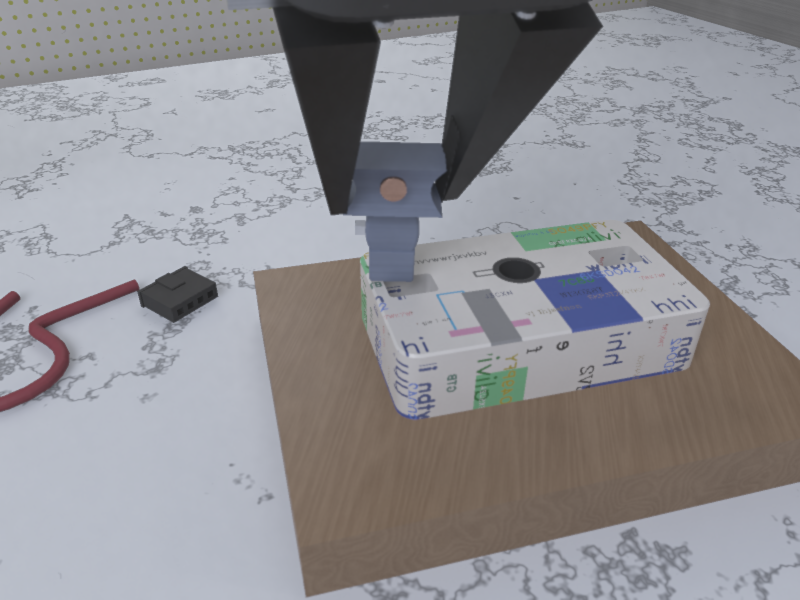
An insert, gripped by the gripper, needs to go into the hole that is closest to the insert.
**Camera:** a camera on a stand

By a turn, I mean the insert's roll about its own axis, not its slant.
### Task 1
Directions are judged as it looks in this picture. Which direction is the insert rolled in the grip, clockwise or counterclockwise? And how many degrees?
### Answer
17 degrees clockwise
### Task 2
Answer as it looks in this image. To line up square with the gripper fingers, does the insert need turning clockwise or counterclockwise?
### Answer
counterclockwise
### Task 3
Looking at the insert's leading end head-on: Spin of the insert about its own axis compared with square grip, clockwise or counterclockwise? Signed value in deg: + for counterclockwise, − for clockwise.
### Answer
17
